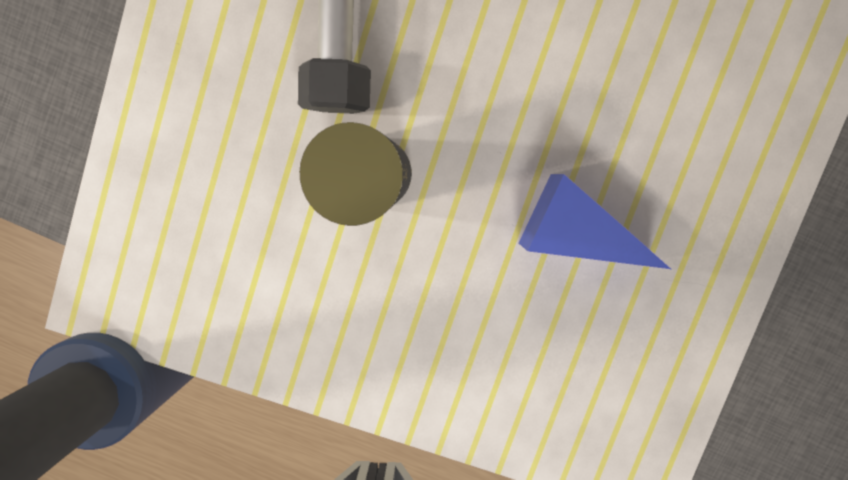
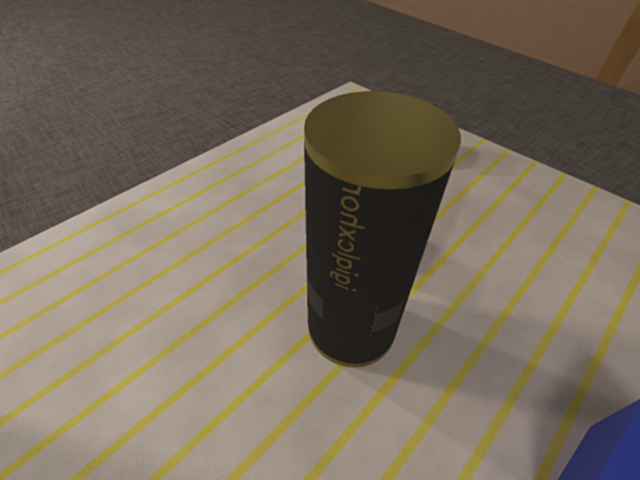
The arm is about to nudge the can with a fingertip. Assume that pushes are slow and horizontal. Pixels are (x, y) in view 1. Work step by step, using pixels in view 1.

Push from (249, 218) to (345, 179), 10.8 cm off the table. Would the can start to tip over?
Center of mass: (366, 173)
The push is 10.8 cm up, and the edge of the base is 2.6 cm past the center of mass.
Tipping takes table friction over about 0.2, and most tables have more.
Answer: Yes.
